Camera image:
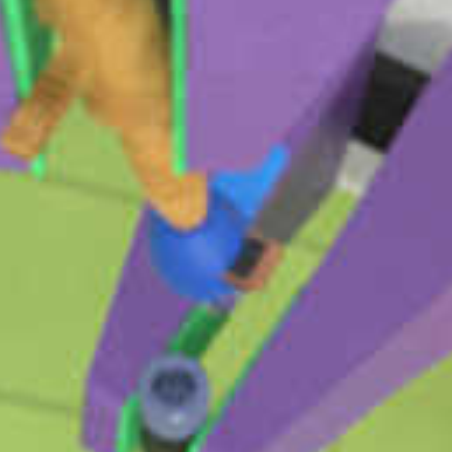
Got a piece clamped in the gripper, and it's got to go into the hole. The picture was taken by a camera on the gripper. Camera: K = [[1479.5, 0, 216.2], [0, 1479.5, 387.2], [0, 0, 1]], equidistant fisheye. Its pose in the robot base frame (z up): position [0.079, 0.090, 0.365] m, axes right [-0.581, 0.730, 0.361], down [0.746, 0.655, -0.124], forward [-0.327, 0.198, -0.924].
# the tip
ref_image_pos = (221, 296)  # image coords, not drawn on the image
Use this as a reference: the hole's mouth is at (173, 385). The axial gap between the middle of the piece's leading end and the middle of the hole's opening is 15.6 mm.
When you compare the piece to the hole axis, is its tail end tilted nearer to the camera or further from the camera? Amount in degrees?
1 degree nearer
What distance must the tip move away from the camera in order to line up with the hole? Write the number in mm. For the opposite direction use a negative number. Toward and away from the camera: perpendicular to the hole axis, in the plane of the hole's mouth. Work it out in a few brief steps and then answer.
Tip at (221, 296), hole at (173, 385)
Gap along the axis ≈ 15.6 mm
Pushed straight in, it lands at (218, 347)
Its miss has a component of 38.4 px further from the camera
Scale that way ≈ 6.92 px/mm
Offset = 38.4 / 6.92 = 5.5 mm
So: -5.5
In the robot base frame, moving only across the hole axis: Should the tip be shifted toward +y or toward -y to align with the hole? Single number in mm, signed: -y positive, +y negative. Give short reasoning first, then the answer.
Move to the right ≈ -5.8 mm, along [-0.56, 0.75, 0.34]
Move further from the camera ≈ -5.6 mm, along [-0.83, -0.51, -0.23]
y: -5.8 × 0.75 + -5.6 × -0.51 = -1.5 mm
So: +1.5
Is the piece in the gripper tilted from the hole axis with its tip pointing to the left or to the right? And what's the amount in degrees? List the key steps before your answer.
Tip at (221, 296)
50 mm back along its center line: (131, 75)
If it were straight, that would be at (236, 62)
The difference has a component of 104.6 px to the left
At about 10.64 px/mm, that's 104.6 / 10.64 = 9.8 mm
Its tail end leans asin(9.8 / 50) = 11° that way, so its tip points to the right
So: 11 degrees right
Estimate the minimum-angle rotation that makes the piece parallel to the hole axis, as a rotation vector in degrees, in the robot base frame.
[-9, -7, -3]
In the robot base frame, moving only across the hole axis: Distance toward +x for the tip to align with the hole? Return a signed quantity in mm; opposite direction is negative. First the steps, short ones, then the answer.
Move to the right ≈ -5.8 mm, along [-0.56, 0.75, 0.34]
Move further from the camera ≈ -5.6 mm, along [-0.83, -0.51, -0.23]
x: -5.8 × -0.56 + -5.6 × -0.83 = 7.9 mm
So: +7.9
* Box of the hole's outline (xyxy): [151, 364, 195, 405]
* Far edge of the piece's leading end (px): (221, 277)
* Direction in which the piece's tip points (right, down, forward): [0.17, 0.36, 0.92]
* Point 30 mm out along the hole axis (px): (173, 282)
